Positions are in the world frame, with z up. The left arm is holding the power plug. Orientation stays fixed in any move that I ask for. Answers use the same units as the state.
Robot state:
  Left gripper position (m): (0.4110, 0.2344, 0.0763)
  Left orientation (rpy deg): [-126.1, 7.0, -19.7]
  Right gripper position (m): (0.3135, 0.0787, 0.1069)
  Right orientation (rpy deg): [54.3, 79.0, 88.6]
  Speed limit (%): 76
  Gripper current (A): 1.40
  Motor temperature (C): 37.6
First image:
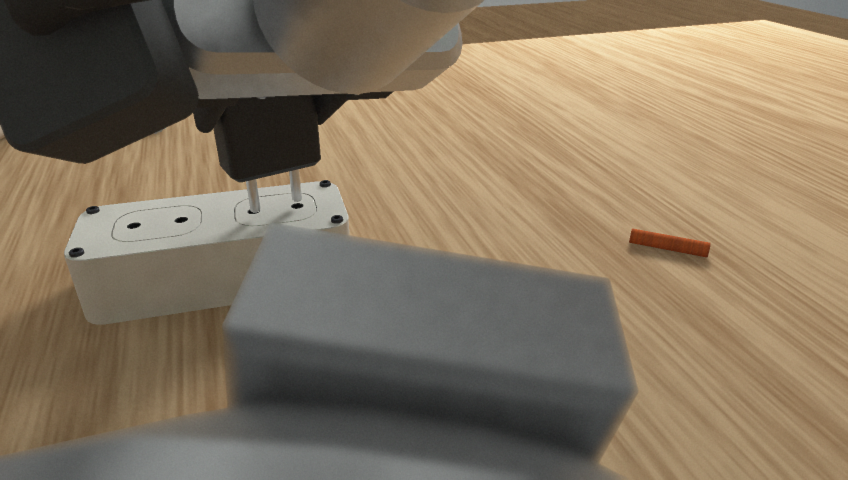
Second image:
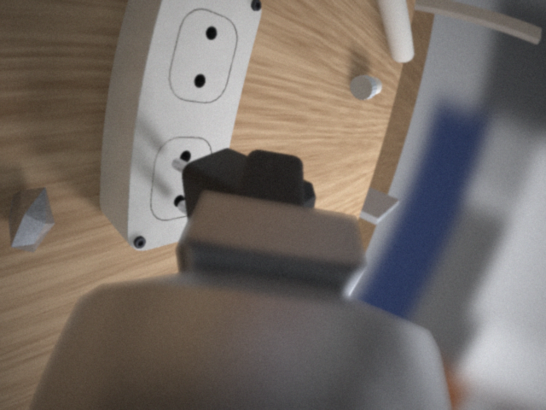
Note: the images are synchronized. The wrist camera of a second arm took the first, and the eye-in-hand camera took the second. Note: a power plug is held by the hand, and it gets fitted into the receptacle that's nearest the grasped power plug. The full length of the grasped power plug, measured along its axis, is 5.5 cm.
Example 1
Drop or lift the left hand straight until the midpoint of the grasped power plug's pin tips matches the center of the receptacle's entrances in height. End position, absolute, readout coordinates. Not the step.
(0.4110, 0.2344, 0.0727)

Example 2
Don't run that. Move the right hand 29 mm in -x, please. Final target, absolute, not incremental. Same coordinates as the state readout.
(0.2845, 0.0787, 0.1069)

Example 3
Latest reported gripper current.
1.40 A
